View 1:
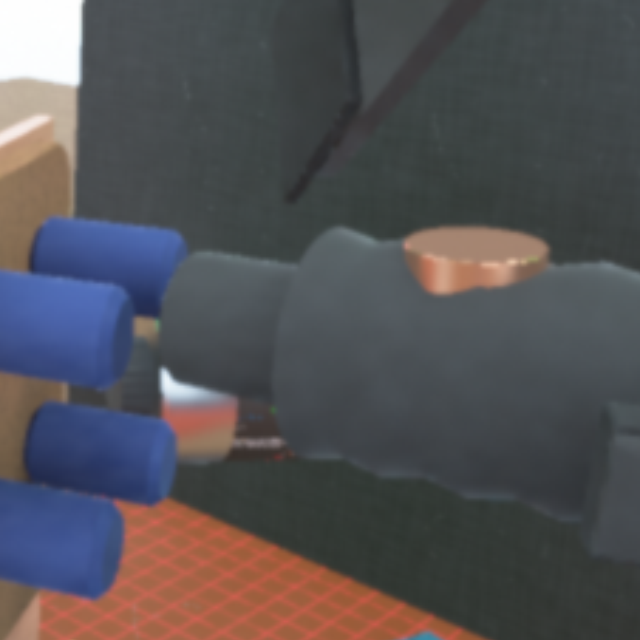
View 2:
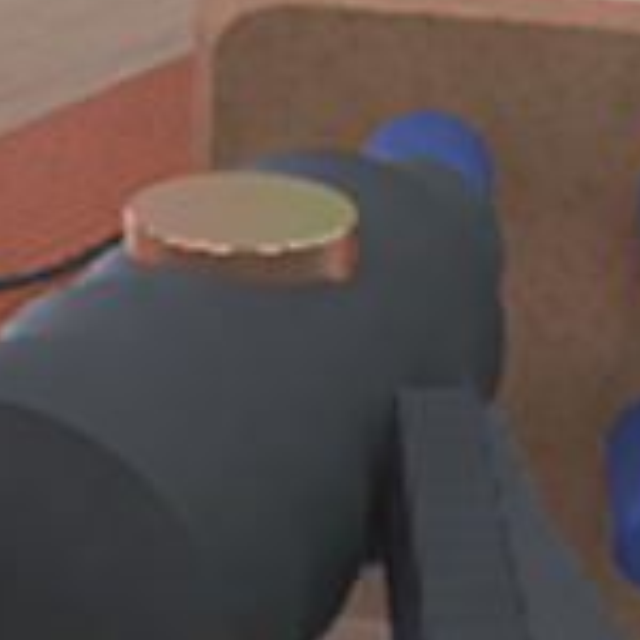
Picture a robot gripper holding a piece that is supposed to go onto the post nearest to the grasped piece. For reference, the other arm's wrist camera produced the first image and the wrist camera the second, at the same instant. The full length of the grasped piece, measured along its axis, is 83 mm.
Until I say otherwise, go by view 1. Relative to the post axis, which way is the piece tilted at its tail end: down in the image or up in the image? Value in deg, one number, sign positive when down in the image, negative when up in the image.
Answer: 2.4
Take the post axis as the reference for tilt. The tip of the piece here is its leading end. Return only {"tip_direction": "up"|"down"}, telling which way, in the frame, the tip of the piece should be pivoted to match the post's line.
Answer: {"tip_direction": "down"}
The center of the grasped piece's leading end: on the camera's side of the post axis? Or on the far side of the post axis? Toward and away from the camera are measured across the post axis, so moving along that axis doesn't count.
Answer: Camera's side
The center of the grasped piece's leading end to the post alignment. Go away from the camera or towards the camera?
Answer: Away
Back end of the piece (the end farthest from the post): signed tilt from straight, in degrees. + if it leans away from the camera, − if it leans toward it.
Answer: -16.3°
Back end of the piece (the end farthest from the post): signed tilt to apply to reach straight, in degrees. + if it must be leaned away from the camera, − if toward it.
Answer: 16.3°
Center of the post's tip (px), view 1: (123, 339)
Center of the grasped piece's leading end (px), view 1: (192, 318)
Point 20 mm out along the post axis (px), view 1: (237, 356)
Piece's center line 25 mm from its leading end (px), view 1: (330, 343)
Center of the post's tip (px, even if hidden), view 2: (414, 250)
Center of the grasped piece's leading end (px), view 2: (411, 247)
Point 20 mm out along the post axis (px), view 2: (403, 321)
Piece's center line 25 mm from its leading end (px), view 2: (330, 323)
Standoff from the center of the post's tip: 11.9 mm
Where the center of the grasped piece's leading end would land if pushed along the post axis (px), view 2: (417, 208)
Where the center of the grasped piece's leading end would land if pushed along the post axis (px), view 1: (124, 308)
